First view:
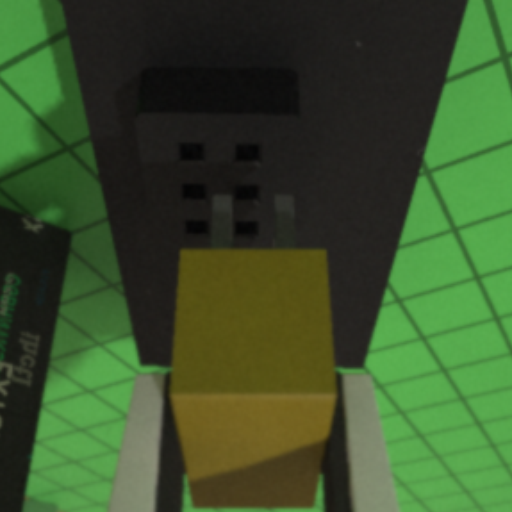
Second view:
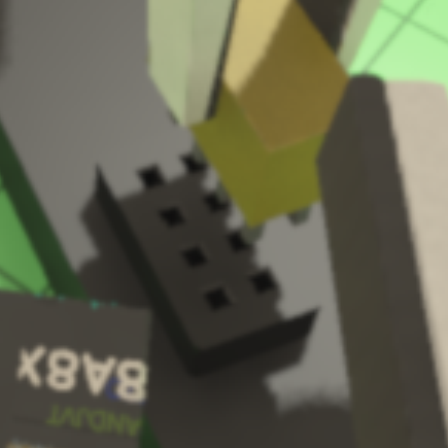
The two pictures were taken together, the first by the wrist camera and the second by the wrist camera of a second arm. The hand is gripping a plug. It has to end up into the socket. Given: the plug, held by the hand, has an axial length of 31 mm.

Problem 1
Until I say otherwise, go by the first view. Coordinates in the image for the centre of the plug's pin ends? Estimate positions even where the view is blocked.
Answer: [253, 259]
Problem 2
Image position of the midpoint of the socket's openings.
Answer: [220, 212]
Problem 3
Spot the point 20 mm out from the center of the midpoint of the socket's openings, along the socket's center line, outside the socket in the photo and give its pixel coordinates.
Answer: [216, 318]
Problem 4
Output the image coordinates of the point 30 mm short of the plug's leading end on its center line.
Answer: [253, 451]
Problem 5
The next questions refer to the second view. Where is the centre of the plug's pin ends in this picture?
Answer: [235, 166]
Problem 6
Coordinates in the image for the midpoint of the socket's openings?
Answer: [205, 226]
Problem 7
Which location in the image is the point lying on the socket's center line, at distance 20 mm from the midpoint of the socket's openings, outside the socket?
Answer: [220, 157]
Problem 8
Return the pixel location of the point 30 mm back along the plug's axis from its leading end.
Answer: [262, 49]
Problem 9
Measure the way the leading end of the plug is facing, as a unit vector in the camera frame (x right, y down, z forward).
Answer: [0.01, 0.65, 0.76]
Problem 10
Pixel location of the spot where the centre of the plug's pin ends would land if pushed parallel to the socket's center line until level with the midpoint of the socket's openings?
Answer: [226, 205]
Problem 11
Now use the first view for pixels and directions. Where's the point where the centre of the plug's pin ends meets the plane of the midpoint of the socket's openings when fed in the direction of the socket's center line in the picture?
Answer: [253, 202]
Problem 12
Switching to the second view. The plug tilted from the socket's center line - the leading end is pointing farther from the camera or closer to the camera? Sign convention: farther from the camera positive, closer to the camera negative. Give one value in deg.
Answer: 0
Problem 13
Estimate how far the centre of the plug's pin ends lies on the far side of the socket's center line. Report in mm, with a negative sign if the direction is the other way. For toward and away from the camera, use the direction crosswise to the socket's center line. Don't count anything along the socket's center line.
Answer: 5.0
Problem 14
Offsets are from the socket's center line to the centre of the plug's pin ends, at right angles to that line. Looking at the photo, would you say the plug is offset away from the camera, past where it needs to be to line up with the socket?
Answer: Yes
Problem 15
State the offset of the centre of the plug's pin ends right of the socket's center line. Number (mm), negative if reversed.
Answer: 2.5
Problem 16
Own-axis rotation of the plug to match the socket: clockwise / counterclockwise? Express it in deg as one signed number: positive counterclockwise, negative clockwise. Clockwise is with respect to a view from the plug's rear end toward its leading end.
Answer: -1
